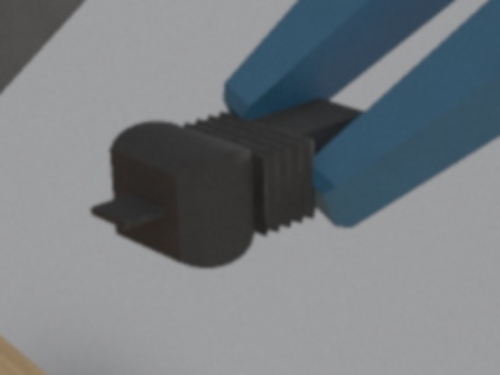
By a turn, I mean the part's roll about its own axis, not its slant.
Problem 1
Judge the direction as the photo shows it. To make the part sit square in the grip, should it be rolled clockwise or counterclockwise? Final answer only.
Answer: Clockwise
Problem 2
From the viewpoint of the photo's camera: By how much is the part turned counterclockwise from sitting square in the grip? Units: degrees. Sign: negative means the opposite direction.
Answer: 24.0
